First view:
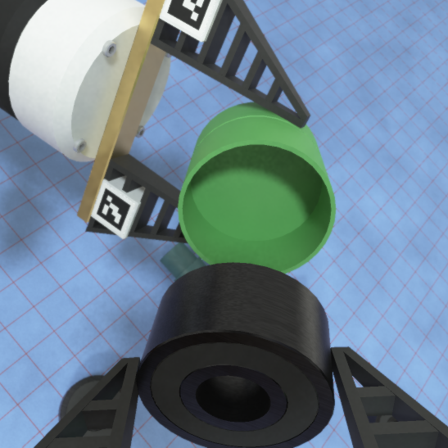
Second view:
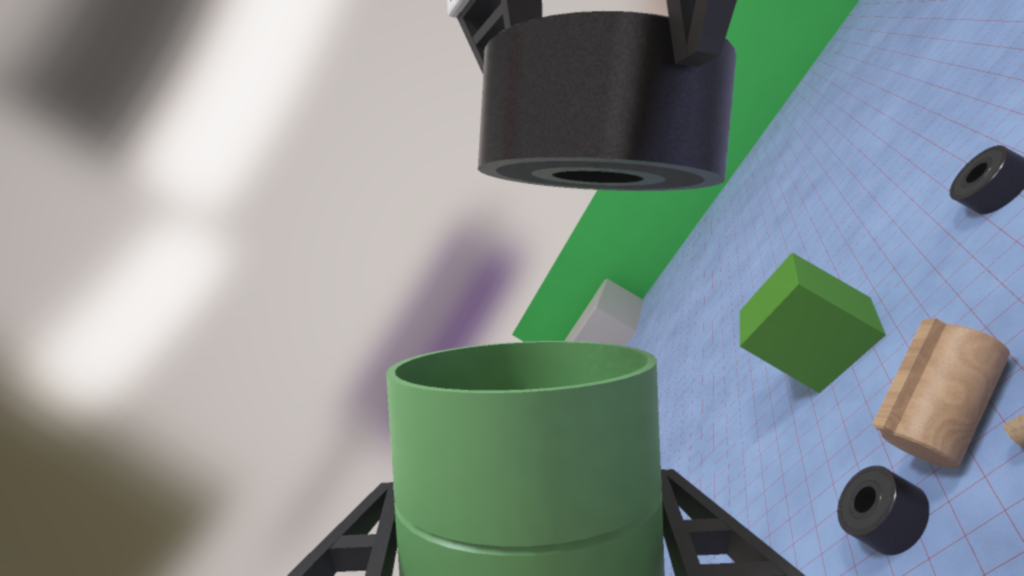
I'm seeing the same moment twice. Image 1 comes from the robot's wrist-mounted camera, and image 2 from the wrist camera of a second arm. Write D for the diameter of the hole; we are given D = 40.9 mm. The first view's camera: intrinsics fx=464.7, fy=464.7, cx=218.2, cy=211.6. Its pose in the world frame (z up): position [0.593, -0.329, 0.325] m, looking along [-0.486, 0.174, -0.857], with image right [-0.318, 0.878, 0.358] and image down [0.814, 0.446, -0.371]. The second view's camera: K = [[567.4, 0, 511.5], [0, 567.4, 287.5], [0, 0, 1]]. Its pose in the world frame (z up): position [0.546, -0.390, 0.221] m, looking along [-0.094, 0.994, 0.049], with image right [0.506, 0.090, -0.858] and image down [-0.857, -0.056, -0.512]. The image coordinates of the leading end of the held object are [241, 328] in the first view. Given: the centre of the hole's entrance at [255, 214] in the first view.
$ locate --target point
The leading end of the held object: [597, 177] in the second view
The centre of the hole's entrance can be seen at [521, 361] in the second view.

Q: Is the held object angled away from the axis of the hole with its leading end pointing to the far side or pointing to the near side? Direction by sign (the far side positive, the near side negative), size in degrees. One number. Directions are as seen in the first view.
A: -5
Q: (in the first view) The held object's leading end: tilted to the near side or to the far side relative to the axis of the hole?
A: Near side
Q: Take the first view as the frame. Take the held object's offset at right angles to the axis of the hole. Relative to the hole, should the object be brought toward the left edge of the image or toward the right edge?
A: It should be brought toward the right edge.
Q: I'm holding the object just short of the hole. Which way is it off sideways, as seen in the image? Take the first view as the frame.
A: Left.
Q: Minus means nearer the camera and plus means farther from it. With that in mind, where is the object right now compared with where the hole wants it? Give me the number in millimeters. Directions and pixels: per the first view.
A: +14 mm
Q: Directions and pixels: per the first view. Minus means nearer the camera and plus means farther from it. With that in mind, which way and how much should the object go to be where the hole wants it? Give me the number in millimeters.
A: -14 mm
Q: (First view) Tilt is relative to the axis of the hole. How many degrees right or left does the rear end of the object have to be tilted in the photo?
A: 4° right.
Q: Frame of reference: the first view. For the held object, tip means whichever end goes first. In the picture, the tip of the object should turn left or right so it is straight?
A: left
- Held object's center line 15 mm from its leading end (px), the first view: [234, 382]
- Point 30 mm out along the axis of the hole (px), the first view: [256, 280]
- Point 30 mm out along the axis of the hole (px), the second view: [511, 177]
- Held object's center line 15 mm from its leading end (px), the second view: [604, 85]
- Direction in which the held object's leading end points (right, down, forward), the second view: [-0.06, 1.00, 0.08]
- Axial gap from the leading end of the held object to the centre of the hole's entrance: 0.030 m
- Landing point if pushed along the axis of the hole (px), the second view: [604, 353]
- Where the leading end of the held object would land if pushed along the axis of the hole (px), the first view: [244, 257]
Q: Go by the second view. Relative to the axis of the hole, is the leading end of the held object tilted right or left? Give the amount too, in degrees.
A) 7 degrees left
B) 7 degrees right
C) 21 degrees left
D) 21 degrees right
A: A
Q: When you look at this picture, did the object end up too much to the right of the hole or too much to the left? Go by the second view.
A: right
